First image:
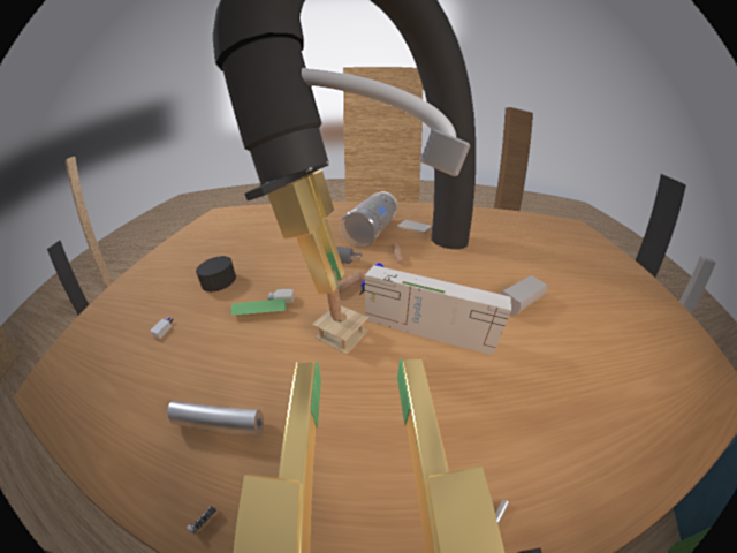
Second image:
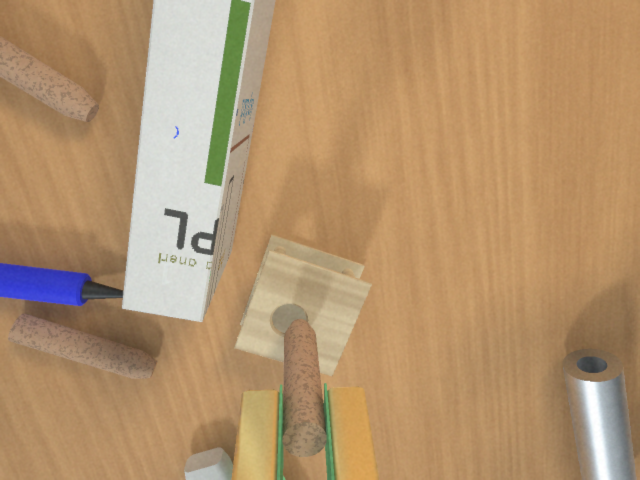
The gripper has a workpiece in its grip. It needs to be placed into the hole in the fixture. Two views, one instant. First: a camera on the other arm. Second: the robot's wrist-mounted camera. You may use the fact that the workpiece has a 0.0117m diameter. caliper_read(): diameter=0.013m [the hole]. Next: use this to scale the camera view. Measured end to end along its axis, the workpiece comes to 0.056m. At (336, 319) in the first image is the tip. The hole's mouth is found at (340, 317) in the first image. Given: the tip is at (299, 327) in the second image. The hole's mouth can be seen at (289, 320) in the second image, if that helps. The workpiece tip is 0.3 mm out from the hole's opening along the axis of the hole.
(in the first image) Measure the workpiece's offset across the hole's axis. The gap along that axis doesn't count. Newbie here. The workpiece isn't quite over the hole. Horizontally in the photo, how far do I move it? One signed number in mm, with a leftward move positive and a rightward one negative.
-4 mm

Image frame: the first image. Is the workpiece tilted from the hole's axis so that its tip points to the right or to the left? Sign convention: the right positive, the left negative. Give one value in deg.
2.6

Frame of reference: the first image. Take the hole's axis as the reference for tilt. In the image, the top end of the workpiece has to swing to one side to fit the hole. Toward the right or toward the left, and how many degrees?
Toward the right, 2.6°

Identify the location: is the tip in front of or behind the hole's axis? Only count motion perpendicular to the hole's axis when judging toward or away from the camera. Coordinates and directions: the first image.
In front

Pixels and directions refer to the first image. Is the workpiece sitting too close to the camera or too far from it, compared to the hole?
Too close
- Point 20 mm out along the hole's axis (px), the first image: (339, 301)
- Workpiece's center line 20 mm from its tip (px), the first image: (334, 303)
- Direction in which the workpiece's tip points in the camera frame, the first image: [0.05, 0.84, 0.53]
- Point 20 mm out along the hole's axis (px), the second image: (288, 348)
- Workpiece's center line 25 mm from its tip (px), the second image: (301, 367)
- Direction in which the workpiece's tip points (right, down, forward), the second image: [-0.07, -0.34, 0.94]
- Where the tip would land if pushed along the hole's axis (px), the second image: (299, 326)
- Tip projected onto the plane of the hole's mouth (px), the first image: (336, 319)

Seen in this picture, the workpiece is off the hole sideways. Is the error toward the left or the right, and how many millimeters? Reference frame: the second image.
Toward the right, 4 mm

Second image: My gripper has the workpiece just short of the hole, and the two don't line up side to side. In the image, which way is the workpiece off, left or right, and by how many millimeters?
Right, 4 mm

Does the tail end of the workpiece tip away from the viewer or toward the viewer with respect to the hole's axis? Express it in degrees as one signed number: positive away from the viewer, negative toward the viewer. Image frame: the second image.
2.5

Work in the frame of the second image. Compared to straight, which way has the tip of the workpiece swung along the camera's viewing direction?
Toward the camera
